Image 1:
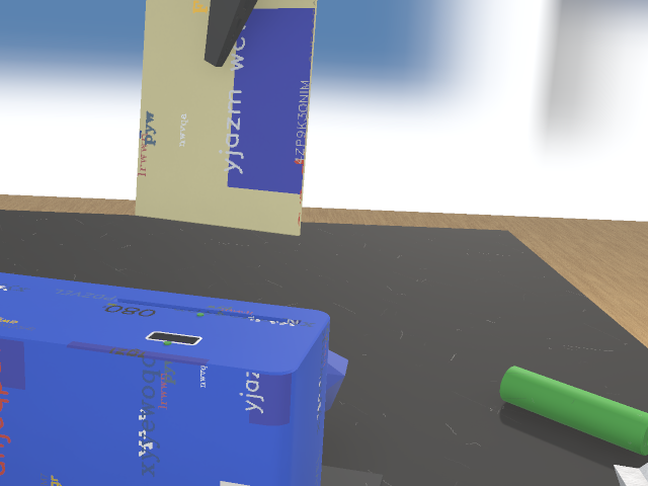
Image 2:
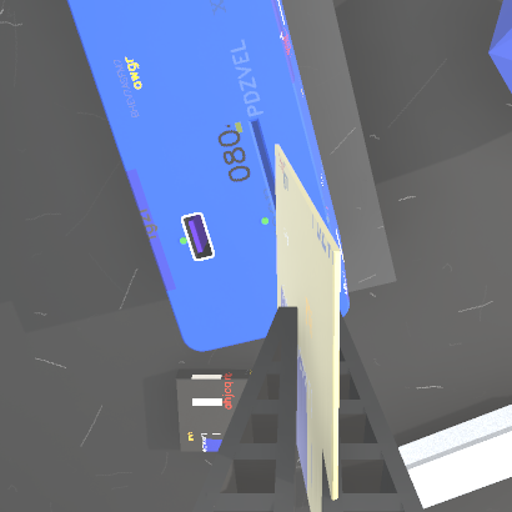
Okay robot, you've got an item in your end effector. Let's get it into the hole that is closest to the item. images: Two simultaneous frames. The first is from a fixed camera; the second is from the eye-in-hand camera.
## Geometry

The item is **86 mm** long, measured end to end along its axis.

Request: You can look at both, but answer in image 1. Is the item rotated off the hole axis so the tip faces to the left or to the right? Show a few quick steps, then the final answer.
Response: Tip at [213, 225]
30 mm back along its center line: [220, 117]
If it were straight, that would be at [215, 117]
The difference has a component of 4.4 px to the right
At about 3.69 px/mm, that's 4.4 / 3.69 = 1.2 mm
Its tail end leans asin(1.2 / 30) = 2° that way, so its tip points to the left
So: left
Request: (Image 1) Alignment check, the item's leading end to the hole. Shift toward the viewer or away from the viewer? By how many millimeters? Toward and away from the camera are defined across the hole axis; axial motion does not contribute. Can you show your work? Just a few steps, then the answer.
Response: Image 1: tip at [213, 225], hole at [205, 310]
Image 2: tip at [278, 253], hole at [280, 217]
Let g be the gap along the axis, d the offset away from image 1's camera, and s the offset to the right in image 1
s ≈ 1.7 mm
In image 1 it looks 23.9 mm out along the axis: 0.95 g + 0.32 d = 23.9
In image 2 it looks 0.7 mm across the axis (right is positive): 0.75 d + 0.66 s = 0.7
Solving: g = 25.3 mm, d = -0.6 mm
So: away, 0.6 mm
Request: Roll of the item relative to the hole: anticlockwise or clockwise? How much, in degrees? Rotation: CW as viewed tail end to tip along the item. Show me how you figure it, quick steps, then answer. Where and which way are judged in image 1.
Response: Across its tip, its midline runs from [139, 215] to [294, 235]
Matched to the hole, that would run from [128, 216] to [302, 233]
So it's rolled about 14° clockwise
So: clockwise, 14°
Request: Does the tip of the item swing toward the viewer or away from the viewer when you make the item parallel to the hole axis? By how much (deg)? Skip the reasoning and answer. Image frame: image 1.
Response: away, 7°
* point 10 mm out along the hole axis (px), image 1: [206, 277]
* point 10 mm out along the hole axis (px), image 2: [278, 227]
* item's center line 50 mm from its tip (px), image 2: [302, 335]
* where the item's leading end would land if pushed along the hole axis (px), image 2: [281, 223]
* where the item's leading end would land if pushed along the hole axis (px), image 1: [211, 311]
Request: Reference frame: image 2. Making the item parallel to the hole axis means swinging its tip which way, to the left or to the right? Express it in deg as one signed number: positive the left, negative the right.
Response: -7
